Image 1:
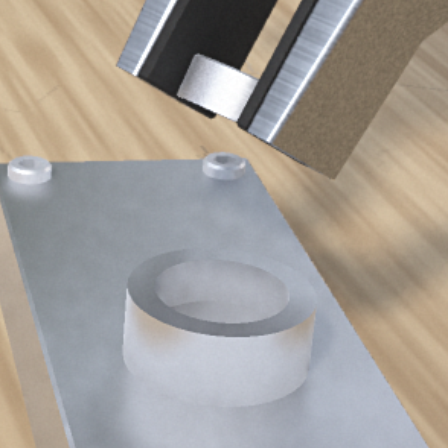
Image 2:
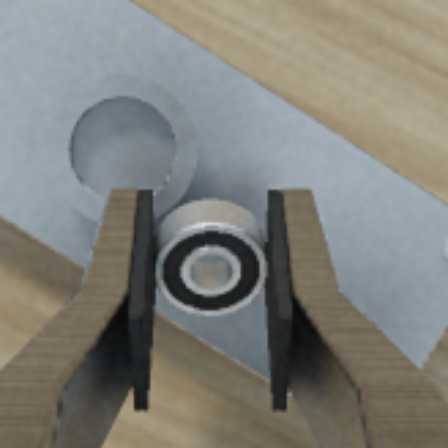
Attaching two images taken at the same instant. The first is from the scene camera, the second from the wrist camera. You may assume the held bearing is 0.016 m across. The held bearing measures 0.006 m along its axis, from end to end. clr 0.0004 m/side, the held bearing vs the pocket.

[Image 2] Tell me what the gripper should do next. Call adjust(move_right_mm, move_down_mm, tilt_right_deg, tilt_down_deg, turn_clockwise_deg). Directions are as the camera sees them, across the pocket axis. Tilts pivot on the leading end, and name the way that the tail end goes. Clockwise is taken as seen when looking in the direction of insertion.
adjust(-12.9, -13.4, 0, -29, 0)
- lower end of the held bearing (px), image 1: (232, 120)
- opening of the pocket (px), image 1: (222, 290)
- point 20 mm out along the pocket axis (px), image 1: (235, 142)
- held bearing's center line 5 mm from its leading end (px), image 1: (248, 85)
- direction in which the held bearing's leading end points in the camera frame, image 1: [-0.41, 0.91, 0.02]
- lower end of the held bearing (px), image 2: (209, 246)
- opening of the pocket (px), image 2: (122, 150)
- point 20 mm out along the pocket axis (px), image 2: (117, 152)
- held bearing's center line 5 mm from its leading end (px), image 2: (210, 267)
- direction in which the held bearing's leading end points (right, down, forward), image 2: [-0.04, -0.56, 0.83]
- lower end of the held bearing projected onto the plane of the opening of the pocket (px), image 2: (205, 236)
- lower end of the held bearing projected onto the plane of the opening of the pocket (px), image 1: (222, 226)
